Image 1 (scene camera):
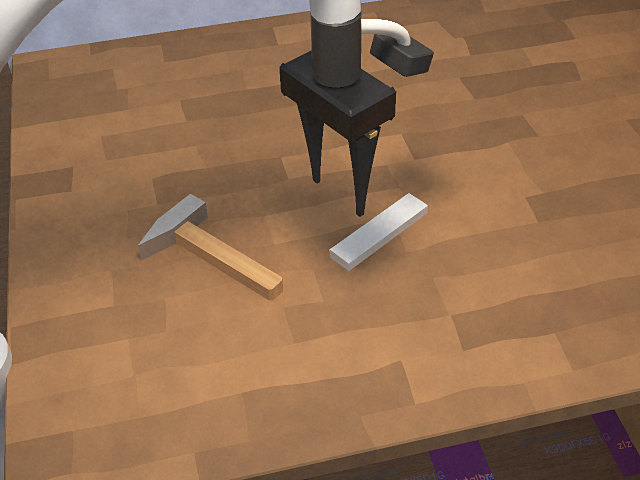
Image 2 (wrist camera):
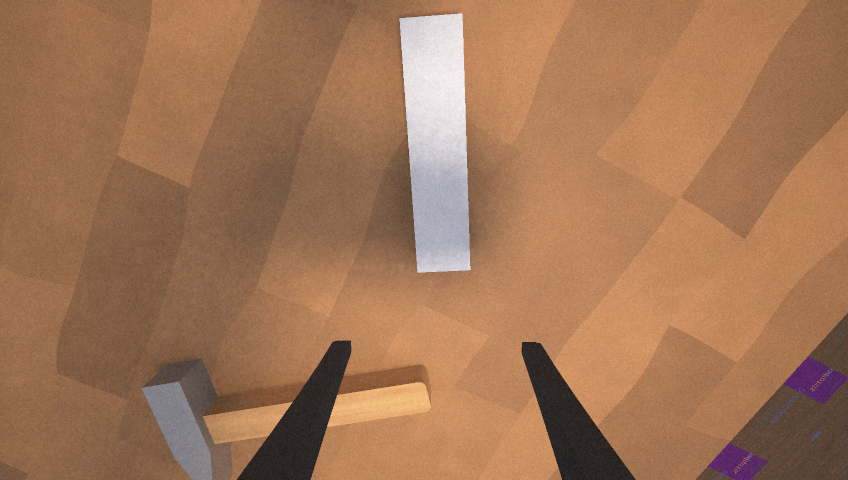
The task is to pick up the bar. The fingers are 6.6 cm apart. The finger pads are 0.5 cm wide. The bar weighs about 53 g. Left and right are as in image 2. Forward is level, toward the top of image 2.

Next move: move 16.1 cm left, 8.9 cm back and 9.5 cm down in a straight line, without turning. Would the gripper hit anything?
Yes
